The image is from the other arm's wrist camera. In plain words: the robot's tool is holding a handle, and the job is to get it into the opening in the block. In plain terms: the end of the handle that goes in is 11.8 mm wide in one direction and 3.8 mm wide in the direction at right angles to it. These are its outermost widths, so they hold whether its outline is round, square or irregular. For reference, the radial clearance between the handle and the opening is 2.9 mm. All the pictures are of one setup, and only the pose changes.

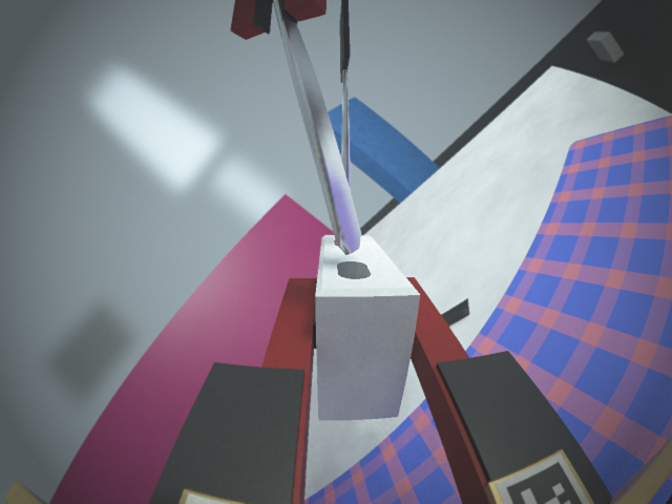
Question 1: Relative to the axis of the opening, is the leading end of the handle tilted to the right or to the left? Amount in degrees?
15 deg right

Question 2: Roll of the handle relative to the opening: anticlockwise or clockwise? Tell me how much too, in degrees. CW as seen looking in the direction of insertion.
36 deg clockwise

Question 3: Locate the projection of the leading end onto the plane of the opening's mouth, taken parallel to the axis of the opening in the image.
(352, 264)

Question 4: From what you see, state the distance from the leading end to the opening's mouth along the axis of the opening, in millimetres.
4

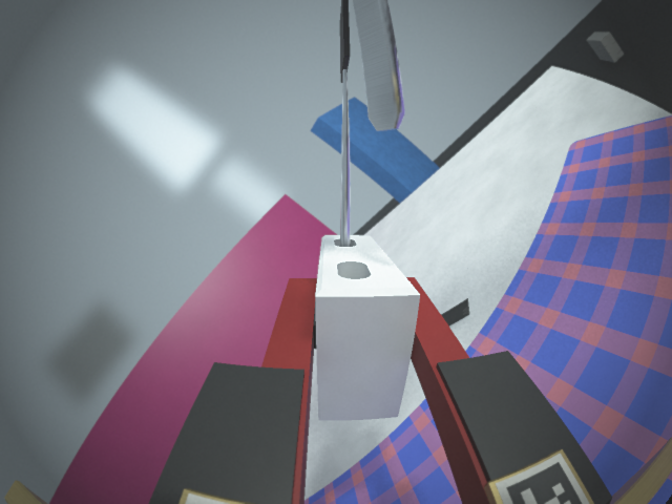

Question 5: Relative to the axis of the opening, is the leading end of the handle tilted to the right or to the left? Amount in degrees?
5 deg right

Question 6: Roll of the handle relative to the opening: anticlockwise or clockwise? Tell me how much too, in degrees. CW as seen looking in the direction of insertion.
39 deg anticlockwise

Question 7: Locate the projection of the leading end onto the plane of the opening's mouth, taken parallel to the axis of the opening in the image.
(384, 274)

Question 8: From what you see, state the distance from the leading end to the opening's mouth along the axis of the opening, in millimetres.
40

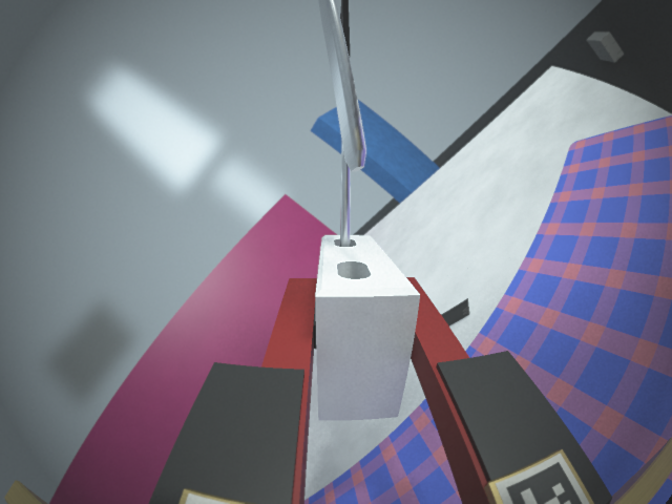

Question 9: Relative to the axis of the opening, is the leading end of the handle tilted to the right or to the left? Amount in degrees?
8 deg right

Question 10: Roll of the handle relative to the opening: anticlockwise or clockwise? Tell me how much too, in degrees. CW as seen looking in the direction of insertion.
11 deg anticlockwise

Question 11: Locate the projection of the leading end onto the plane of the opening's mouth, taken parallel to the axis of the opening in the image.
(355, 271)

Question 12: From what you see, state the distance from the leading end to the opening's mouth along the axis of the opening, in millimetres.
29
